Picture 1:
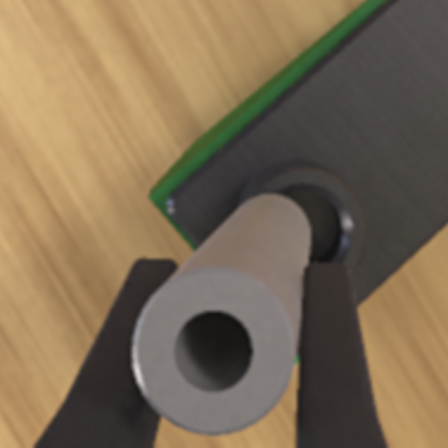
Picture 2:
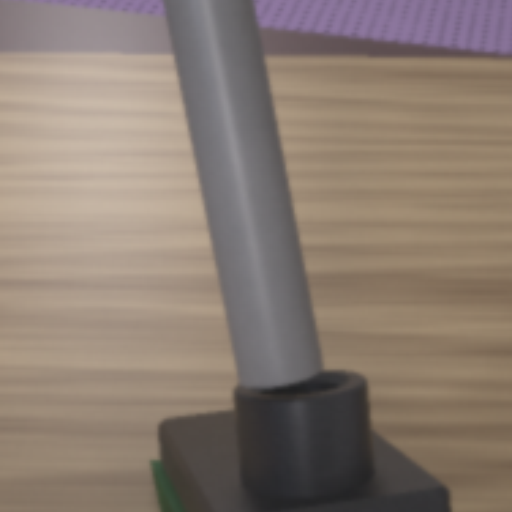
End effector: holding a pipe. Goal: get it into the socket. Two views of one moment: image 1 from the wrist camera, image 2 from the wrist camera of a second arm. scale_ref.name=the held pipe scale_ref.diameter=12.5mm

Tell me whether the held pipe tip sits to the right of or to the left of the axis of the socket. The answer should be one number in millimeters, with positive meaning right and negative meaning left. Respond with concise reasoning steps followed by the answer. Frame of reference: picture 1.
Tip at [269, 236], socket at [303, 233]
Gap along the axis ≈ 2.6 mm
Pushed straight in, it lands at [268, 233]
Its miss has a component of 34.3 px left
Scale that way ≈ 6.45 px/mm
Offset = 34.3 / 6.45 = 5.3 mm
Answer: -5.3
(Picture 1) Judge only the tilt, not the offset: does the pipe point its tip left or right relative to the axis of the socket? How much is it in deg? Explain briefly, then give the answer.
Tip at [269, 236]
50 mm back along its center line: [253, 270]
If it were straight, that would be at [293, 299]
The difference has a component of 40.5 px left
At about 8.48 px/mm, that's 40.5 / 8.48 = 4.8 mm
Its rear end leans asin(4.8 / 50) = 6° that way, so its tip points right
Answer: Right, 6 deg
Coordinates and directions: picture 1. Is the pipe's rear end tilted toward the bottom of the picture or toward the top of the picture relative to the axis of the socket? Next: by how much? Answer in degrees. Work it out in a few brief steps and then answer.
Tip at [269, 236]
50 mm back along its center line: [253, 270]
If it were straight, that would be at [293, 299]
The difference has a component of 29.5 px toward the top of the picture
At about 8.7 px/mm, that's 29.5 / 8.7 = 3.4 mm
Its rear end leans asin(3.4 / 50) = 4° that way, so its tip points toward the bottom of the picture
Answer: Up, 4 deg
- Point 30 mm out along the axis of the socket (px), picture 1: [321, 266]
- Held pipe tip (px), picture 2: [281, 373]
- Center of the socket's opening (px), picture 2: [299, 383]
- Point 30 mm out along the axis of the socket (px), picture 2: [282, 180]
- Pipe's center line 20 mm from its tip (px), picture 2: [254, 238]
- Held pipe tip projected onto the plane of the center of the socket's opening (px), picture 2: [282, 391]
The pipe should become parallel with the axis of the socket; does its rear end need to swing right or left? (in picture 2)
Right
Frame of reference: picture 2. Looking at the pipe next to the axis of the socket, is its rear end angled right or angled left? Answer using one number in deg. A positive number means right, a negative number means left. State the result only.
-6
